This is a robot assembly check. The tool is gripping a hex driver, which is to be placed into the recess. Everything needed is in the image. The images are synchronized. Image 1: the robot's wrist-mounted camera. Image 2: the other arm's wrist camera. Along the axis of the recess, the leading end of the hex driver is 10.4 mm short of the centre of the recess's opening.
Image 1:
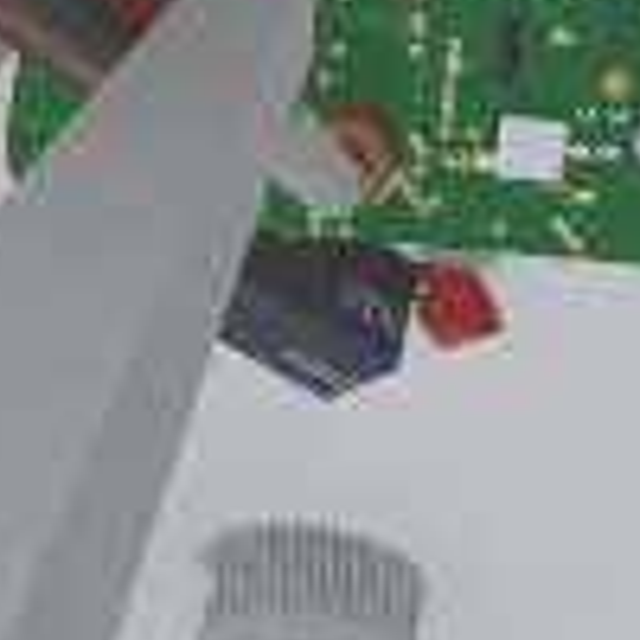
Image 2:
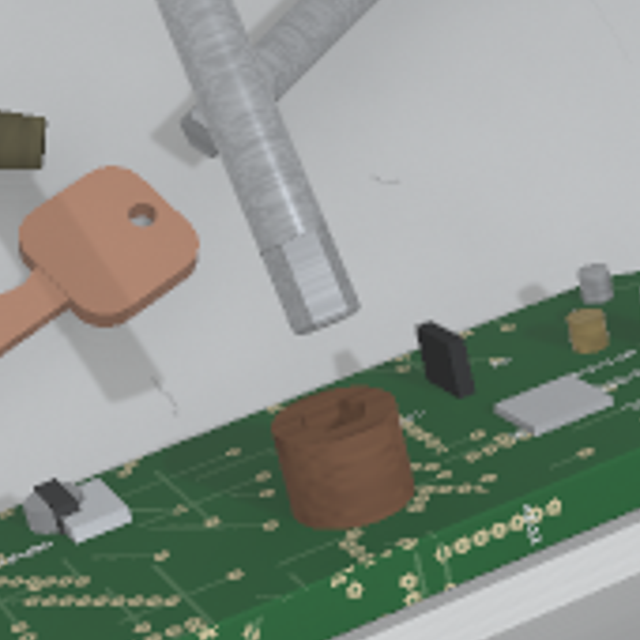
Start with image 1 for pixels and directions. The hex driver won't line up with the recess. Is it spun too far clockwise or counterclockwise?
It's spun 10.8° too far clockwise.
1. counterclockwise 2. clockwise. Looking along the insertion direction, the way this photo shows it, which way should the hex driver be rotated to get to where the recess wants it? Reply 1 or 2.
1
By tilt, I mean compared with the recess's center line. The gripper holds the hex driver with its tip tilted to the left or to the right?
The tip is tilted to the left.
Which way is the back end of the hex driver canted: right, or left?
It's canted right.
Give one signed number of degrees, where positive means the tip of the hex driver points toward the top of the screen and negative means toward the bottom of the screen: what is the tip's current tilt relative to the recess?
-26.7
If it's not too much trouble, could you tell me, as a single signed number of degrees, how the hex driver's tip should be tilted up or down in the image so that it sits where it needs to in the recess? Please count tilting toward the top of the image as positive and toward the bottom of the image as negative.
+26.7°
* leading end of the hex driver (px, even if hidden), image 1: (339, 190)
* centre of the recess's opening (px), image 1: (342, 166)
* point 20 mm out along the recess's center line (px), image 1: (308, 214)
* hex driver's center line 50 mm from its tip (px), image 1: (273, 126)
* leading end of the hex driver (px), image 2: (328, 324)
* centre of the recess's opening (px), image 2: (333, 414)
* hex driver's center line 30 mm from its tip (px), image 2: (226, 78)
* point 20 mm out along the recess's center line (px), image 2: (294, 251)
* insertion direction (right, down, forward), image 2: [0.25, 0.91, 0.34]
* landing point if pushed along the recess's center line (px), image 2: (348, 408)
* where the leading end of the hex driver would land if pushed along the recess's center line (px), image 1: (355, 167)
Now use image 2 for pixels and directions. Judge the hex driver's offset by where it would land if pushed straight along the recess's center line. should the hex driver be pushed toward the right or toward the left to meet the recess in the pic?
toward the left
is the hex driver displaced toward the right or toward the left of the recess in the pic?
toward the right
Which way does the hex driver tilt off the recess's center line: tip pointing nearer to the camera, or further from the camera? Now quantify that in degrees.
nearer, 25.3 degrees
